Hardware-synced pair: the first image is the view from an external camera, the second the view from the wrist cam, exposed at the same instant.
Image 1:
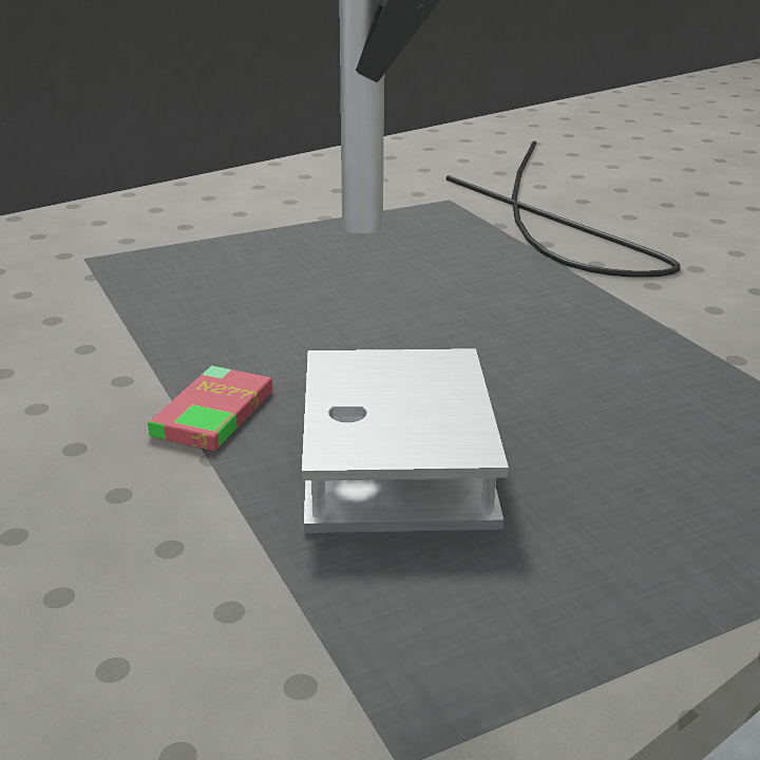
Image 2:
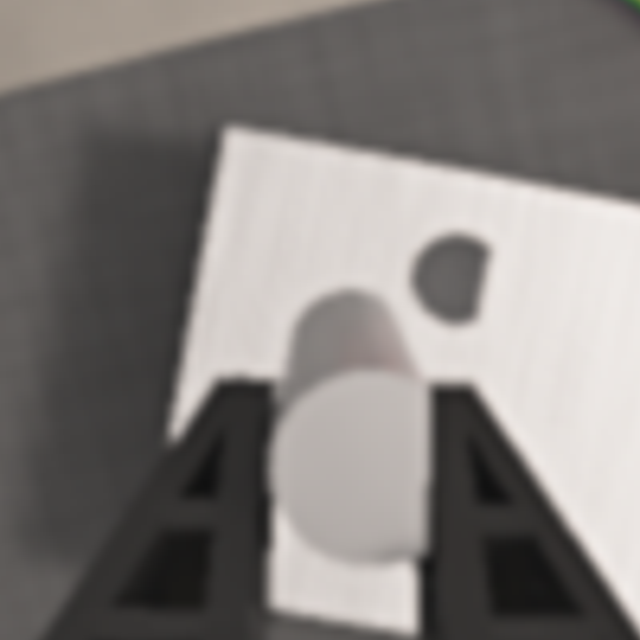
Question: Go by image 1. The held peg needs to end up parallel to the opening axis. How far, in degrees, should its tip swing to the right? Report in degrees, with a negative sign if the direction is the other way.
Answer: 0.0

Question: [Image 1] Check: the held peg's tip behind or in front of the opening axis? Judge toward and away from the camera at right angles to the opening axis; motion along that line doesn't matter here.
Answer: in front

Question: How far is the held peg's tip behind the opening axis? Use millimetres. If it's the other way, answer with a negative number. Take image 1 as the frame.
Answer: -17.5

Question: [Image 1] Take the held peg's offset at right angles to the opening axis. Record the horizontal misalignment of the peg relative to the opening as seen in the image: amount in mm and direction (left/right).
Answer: 5.6 mm right

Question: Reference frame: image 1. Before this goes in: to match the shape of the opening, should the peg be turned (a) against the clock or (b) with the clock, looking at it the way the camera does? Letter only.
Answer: b
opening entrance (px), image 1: [347, 412]
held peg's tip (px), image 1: [362, 226]
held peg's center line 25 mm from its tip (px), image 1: [362, 152]
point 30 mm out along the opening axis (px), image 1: [347, 344]
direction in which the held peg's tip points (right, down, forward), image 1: [-0.01, 0.87, 0.49]
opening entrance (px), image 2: [456, 280]
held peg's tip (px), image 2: [350, 350]
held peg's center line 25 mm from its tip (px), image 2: [355, 378]
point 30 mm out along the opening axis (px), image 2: [473, 295]
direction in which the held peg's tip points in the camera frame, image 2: [-0.04, -0.13, 0.99]
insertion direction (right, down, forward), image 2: [-0.04, -0.13, 0.99]
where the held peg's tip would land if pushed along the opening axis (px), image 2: [340, 292]
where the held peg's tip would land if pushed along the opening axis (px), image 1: [362, 436]
